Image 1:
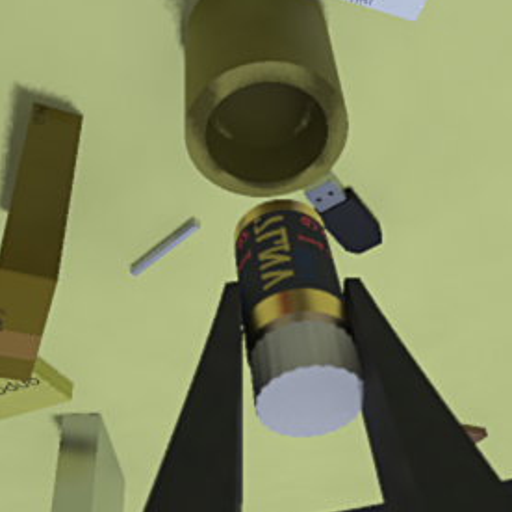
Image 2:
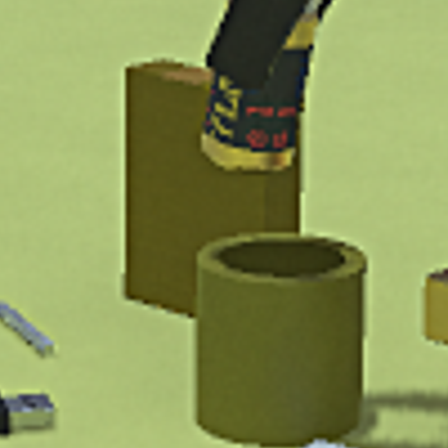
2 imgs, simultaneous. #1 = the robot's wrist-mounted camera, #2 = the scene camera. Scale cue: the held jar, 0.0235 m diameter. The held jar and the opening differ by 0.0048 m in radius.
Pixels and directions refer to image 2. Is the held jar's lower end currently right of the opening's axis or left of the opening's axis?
left
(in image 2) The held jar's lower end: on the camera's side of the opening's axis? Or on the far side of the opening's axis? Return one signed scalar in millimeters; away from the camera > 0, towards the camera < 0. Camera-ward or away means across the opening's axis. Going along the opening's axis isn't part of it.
2
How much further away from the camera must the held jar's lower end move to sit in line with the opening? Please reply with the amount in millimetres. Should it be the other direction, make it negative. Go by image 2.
-2
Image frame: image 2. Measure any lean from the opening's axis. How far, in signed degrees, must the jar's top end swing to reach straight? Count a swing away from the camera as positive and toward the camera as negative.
+5°
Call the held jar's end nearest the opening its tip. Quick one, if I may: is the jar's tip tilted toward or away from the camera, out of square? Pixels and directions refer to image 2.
Away
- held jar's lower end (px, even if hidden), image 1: (278, 233)
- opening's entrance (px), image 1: (266, 136)
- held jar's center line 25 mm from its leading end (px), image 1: (290, 298)
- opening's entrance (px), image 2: (282, 257)
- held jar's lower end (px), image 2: (245, 159)
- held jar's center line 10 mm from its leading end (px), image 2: (251, 123)
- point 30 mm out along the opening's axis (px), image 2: (284, 147)
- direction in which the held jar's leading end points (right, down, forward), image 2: [-0.23, 0.92, 0.31]
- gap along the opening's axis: 26 mm
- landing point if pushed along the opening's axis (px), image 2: (243, 254)
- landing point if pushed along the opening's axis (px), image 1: (270, 165)
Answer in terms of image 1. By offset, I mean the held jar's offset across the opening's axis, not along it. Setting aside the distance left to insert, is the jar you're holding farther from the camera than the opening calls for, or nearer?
Farther
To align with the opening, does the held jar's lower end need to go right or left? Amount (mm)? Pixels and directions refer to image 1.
0 mm
